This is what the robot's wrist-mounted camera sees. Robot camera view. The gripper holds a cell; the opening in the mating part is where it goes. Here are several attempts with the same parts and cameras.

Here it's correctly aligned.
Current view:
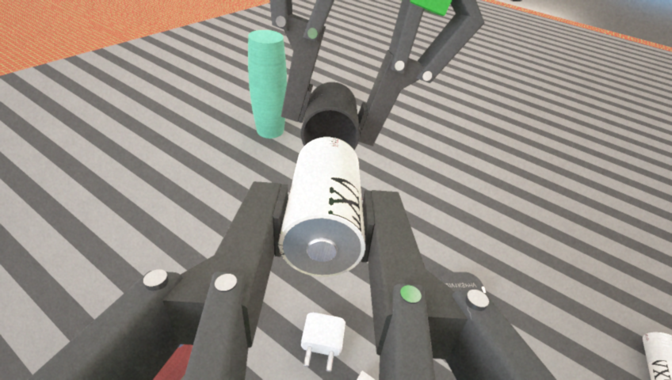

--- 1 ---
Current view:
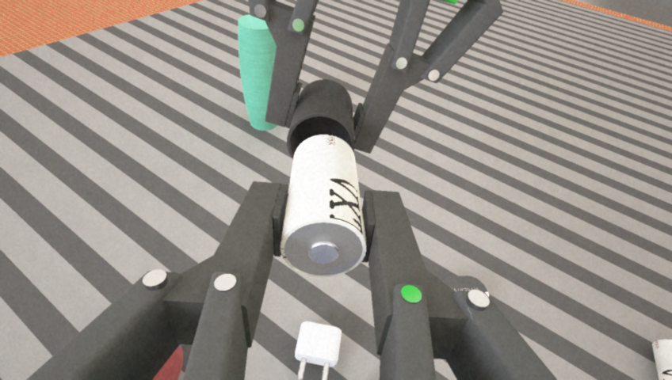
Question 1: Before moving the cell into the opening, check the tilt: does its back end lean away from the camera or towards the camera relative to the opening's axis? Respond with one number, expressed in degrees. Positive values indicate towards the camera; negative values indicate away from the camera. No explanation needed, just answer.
0.0

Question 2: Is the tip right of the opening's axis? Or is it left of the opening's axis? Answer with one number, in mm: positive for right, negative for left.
2.3

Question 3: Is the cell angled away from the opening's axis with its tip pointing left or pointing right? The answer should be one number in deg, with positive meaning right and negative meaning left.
-2.3
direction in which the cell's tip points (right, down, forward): [-0.02, -0.61, 0.79]
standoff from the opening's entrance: 7.3 mm

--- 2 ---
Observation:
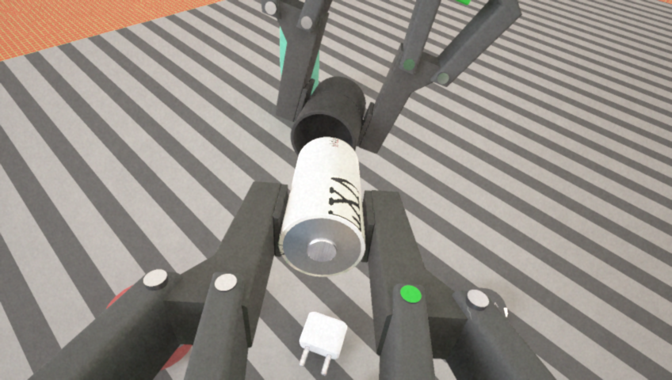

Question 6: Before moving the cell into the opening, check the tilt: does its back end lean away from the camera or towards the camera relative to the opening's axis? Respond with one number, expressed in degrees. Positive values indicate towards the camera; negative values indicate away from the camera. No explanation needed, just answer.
6.6

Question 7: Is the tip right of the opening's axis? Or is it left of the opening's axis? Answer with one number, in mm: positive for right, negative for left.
5.7

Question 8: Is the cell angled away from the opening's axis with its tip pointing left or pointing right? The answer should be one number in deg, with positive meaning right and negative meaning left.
-7.3
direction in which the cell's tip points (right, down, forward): [0.02, -0.57, 0.82]
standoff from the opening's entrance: 9.4 mm

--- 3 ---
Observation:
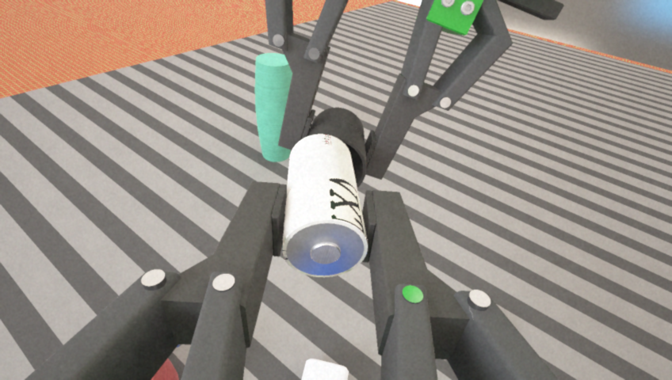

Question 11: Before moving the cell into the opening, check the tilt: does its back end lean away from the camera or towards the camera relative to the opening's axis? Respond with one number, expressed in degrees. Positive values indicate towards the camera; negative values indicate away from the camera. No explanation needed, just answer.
-6.2

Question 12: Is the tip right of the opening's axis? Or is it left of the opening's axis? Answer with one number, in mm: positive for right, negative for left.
-5.6

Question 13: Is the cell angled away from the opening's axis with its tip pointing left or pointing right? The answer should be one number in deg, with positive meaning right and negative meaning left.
-7.9
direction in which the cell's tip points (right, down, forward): [-0.07, -0.61, 0.79]
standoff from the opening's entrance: 2.2 mm
